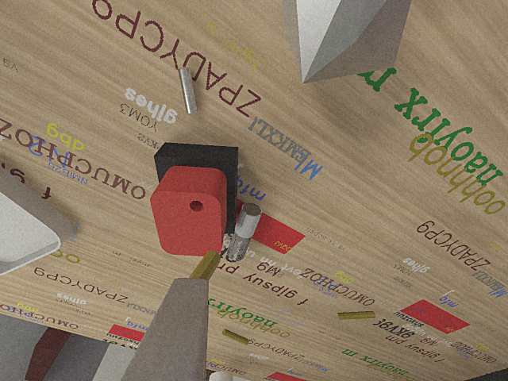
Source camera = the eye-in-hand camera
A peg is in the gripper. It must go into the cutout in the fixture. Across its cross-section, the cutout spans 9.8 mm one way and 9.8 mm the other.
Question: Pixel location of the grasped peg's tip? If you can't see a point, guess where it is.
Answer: [213, 257]
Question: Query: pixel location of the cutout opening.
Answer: [196, 206]
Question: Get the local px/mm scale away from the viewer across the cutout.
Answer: 1.1
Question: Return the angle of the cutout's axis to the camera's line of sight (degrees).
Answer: 41 deg
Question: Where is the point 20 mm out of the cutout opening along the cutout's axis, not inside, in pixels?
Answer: [189, 225]
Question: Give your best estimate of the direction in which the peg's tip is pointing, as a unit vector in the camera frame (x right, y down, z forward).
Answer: [0.24, -0.35, 0.91]
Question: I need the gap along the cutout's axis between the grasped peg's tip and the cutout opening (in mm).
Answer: 39.3 mm
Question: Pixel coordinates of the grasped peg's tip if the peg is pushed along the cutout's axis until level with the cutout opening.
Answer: [222, 213]
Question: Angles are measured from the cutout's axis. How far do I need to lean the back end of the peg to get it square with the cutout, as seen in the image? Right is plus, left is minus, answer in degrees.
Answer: 16°
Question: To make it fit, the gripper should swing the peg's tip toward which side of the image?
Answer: Left
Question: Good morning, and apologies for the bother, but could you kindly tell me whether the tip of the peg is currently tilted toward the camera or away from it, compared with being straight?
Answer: Away
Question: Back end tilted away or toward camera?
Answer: toward
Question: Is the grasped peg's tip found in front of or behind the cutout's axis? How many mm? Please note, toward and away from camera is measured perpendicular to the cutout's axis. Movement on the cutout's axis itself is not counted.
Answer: Behind, 1.0 mm
